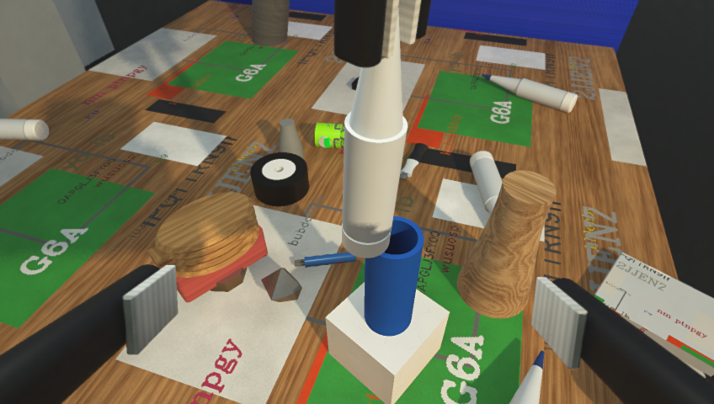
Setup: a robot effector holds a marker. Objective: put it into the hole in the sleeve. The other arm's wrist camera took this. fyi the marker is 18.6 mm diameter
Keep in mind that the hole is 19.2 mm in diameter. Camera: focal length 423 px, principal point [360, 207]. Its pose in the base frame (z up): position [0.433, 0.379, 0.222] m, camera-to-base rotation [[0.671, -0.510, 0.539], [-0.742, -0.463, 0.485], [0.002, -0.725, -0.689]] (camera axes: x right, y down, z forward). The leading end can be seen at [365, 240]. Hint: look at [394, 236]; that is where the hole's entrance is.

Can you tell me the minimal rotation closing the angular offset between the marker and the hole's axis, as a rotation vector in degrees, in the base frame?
[-4, 0, 0]

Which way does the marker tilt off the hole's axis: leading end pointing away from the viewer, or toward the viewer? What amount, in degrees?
3° away

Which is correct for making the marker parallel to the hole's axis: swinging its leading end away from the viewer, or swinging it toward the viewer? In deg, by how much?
3° toward

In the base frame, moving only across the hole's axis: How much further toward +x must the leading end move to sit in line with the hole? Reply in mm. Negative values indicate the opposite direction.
+13

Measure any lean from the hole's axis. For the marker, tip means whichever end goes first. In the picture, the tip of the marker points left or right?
left

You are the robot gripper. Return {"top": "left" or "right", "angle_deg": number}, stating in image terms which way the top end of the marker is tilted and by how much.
{"top": "right", "angle_deg": 3}

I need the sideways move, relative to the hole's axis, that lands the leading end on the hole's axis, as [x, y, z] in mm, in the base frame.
[12.7, -4.6, 0.0]

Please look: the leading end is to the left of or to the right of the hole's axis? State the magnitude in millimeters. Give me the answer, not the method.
11 mm left

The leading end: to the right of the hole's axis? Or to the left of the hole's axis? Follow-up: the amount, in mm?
11 mm left

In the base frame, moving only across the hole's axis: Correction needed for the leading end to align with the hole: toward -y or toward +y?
-y

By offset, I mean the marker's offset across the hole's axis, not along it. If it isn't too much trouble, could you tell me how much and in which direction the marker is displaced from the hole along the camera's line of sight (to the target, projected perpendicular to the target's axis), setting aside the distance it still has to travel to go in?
7 mm toward the camera

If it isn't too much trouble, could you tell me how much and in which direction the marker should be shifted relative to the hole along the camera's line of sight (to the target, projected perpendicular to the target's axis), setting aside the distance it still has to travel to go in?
7 mm away from the camera

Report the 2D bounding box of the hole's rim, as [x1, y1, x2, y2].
[371, 220, 418, 254]

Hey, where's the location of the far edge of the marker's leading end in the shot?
[366, 224]

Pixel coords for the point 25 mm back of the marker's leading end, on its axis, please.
[369, 194]

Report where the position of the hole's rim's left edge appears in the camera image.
[371, 235]

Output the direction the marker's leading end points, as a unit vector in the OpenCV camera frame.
[-0.05, 0.69, 0.72]

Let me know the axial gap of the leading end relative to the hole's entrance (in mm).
5

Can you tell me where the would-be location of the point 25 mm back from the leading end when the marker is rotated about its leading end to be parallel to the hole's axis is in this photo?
[366, 192]

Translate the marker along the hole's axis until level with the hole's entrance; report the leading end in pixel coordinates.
[365, 248]

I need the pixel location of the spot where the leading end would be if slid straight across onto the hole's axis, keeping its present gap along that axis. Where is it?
[395, 228]
